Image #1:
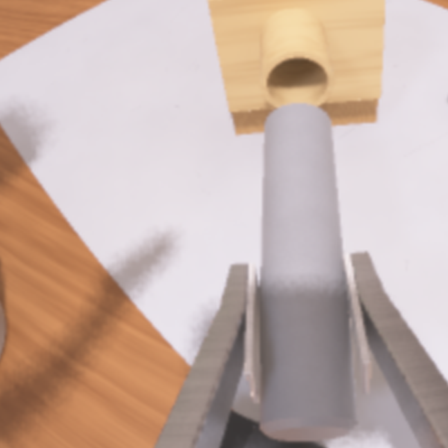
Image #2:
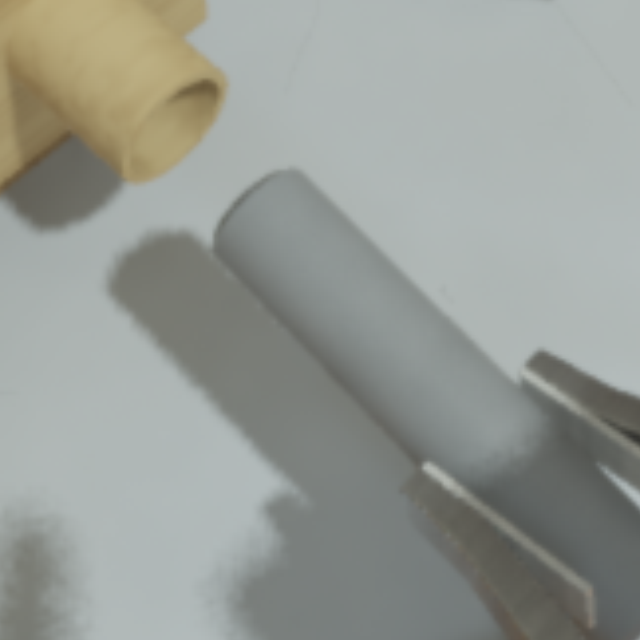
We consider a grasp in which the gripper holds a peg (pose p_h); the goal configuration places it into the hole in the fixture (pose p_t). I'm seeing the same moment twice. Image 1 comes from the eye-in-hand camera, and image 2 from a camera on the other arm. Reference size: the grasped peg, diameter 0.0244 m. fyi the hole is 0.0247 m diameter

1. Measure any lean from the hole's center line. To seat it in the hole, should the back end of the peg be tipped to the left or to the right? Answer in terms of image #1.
right

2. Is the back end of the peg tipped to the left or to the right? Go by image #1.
left

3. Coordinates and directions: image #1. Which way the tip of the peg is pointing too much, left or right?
It points too much to the right.

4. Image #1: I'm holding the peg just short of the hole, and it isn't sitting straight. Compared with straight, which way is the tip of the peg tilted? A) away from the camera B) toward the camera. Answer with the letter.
B

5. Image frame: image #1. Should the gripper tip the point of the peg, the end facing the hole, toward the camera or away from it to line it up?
Away from it

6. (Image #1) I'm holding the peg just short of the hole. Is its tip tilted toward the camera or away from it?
Toward the camera.

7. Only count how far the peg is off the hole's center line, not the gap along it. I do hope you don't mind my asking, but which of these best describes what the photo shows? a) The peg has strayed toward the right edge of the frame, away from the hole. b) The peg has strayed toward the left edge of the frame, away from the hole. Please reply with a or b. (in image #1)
b

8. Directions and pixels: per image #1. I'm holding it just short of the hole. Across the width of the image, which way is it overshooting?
To the left.

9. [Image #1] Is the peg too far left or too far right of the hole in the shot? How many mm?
Left, 1.3 mm
